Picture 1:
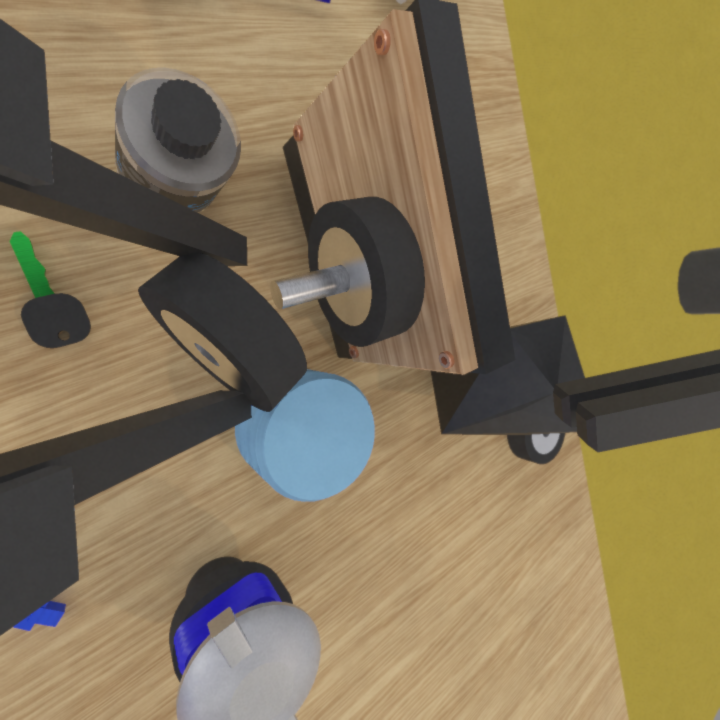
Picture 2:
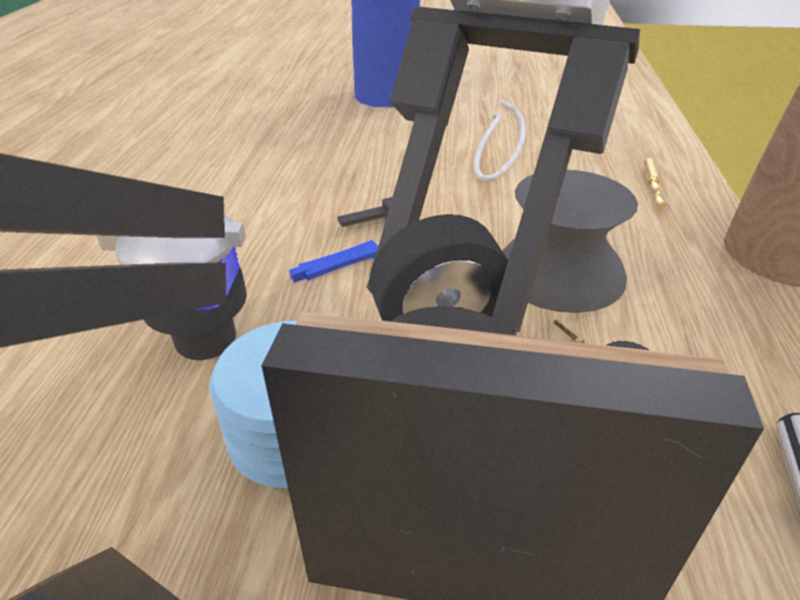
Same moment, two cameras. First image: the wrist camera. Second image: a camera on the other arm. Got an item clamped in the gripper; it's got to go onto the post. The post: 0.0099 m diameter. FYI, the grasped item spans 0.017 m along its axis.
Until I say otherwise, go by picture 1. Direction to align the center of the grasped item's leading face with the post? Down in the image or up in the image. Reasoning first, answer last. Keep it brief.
Leading end at (246, 318), post at (276, 295)
Gap along the axis ≈ 11.8 mm
Pushed straight on, it lands at (279, 309)
Its miss has a component of 14.5 px down in the image
Scale that way ≈ 2.99 px/mm
Offset = 14.5 / 2.99 = 4.8 mm
Answer: Up

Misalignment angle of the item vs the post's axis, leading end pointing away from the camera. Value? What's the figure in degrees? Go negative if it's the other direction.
4

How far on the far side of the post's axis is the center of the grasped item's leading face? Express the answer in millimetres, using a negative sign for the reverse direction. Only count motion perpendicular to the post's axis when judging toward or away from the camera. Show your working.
Picture 1: leading end at (246, 318), post at (276, 295)
Picture 2: leading end at (448, 298), post at (458, 317)
Let g be the gap along the axis, d the offset away from picture 1's camera, and s the offset downward in picture 1
s ≈ 4.8 mm
In picture 1 it looks 11.6 mm out along the axis: 0.94 g + 0.34 d - 0.01 s = 11.6
In picture 2 it looks 6.4 mm out along the axis: 0.65 g - 0.76 d - 0.03 s = 6.4
Solving: g = 11.8 mm, d = 1.5 mm
Answer: 1.5
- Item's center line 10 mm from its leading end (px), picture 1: (223, 339)
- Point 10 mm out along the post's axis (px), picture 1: (248, 302)
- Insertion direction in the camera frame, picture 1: [0.81, -0.31, 0.49]
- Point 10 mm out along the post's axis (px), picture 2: (460, 300)
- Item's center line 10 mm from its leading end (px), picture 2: (439, 281)
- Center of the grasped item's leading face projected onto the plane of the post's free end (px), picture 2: (444, 318)

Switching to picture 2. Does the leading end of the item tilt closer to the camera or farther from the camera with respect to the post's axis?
Farther

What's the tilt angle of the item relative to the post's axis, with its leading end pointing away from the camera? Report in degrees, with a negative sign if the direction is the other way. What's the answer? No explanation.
2
